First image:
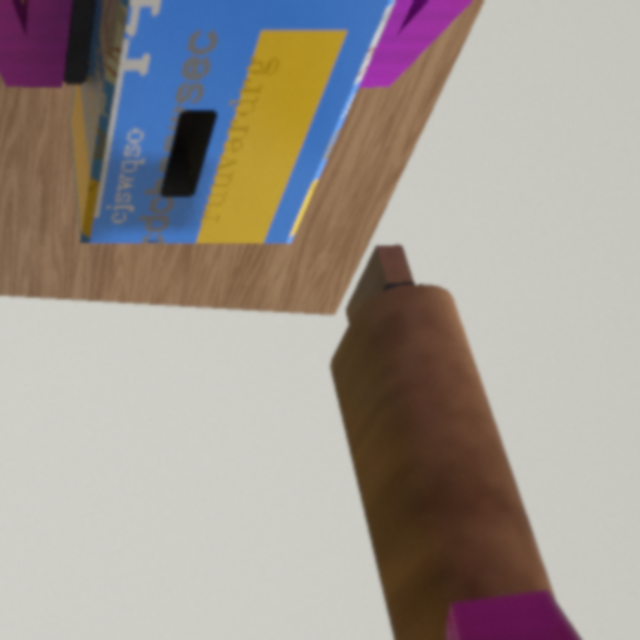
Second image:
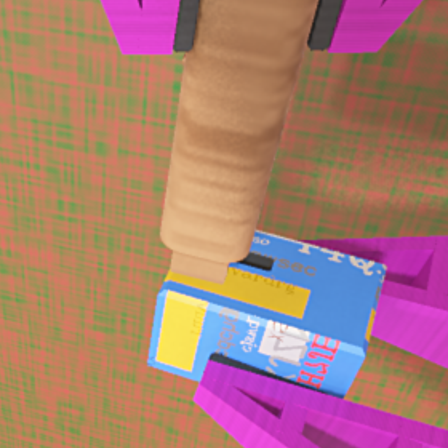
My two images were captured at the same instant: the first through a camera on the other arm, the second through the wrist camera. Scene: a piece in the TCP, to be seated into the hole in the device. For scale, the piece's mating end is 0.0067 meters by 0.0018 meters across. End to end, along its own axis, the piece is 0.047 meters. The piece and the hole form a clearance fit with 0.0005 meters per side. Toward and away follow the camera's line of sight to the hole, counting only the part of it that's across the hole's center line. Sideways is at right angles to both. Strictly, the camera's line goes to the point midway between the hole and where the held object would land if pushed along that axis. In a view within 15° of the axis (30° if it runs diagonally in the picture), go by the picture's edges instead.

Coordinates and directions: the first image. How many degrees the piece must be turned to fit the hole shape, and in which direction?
2.9° clockwise

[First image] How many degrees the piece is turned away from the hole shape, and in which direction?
2.9° counterclockwise

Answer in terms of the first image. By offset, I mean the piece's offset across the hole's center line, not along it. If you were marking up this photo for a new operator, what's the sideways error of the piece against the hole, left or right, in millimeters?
Right, 9.9 mm

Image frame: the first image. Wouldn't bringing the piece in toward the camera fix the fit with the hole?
Yes
